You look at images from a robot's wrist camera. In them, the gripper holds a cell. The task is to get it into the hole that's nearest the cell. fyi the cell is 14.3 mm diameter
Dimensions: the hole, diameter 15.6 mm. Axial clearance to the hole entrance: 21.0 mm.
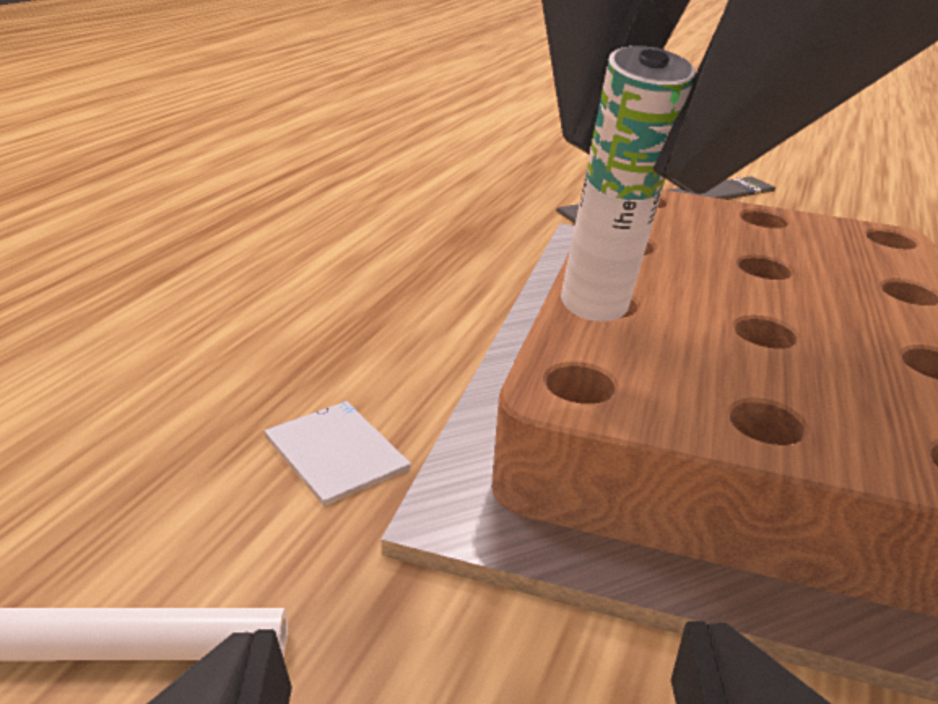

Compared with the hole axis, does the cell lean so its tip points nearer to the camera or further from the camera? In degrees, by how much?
10.5 deg further

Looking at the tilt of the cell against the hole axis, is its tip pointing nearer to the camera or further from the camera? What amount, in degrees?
10.5 deg further

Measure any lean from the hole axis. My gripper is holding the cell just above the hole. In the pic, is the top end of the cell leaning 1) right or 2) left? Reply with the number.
1

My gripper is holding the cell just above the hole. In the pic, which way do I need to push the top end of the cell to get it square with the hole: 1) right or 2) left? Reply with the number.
2
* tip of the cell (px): [594, 300]
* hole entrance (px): [580, 381]
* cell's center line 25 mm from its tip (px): [620, 196]
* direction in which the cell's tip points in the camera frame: [-0.09, 0.70, 0.71]
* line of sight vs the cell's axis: 52.5 deg
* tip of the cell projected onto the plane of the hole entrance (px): [581, 383]
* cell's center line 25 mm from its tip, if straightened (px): [612, 184]
